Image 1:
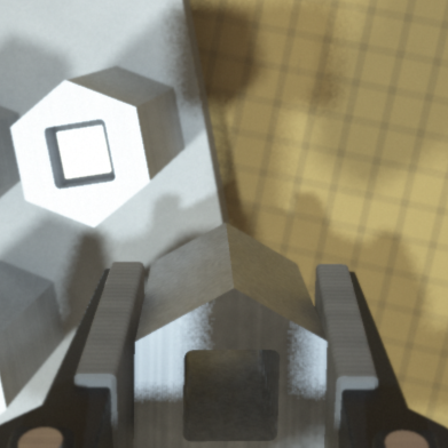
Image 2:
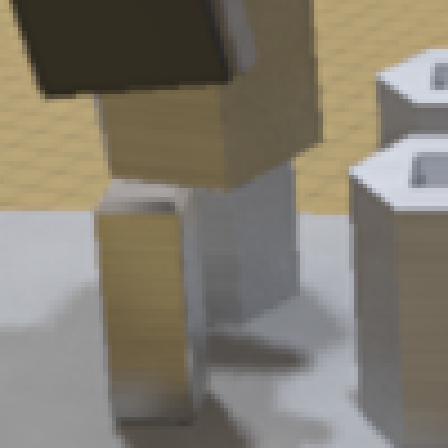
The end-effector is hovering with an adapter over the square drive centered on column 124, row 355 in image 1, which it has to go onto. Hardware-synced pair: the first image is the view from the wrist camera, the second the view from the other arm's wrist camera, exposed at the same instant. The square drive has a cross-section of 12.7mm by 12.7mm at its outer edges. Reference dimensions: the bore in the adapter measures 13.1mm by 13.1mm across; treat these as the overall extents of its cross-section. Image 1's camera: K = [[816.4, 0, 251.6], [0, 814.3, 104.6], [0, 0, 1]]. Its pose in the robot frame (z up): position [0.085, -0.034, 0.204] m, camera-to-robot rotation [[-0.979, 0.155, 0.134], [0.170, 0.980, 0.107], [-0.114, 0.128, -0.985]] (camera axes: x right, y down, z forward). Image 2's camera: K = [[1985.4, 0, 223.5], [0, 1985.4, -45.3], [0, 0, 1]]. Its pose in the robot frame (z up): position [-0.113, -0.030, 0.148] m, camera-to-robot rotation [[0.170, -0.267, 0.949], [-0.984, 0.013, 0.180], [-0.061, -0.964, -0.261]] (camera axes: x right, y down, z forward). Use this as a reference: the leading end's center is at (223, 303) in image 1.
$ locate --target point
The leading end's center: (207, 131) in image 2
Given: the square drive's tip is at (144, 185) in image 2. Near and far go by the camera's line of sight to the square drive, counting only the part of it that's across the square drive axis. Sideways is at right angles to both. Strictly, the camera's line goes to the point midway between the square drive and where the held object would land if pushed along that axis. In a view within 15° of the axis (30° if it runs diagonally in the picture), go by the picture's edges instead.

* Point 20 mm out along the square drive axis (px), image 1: (95, 401)
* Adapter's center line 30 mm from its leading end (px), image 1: (229, 373)
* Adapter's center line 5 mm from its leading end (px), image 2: (204, 96)
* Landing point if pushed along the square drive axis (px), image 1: (236, 270)
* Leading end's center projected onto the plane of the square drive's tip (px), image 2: (217, 267)
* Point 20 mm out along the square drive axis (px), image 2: (134, 51)
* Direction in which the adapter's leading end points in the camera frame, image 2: [0.09, 0.90, 0.43]
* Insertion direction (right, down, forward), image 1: [0.11, -0.13, 0.99]
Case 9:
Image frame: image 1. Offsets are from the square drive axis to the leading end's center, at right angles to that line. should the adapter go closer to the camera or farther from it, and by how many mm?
farther from the camera, 28 mm
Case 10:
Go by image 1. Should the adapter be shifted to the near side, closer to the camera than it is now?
No
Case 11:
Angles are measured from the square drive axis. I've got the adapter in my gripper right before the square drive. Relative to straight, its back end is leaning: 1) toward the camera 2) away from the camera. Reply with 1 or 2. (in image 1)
1
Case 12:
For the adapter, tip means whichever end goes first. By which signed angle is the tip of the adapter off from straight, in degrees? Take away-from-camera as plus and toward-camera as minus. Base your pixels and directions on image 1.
+6.2°
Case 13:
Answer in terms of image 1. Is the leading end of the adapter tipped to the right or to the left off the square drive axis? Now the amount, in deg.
Left, 8.2°
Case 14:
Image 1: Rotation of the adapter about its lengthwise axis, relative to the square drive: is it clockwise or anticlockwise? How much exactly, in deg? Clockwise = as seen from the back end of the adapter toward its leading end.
Clockwise, 11.4°
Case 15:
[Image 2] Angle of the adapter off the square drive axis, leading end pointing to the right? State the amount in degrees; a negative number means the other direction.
2.3
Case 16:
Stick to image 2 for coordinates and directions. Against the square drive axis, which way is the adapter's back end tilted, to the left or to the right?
Left
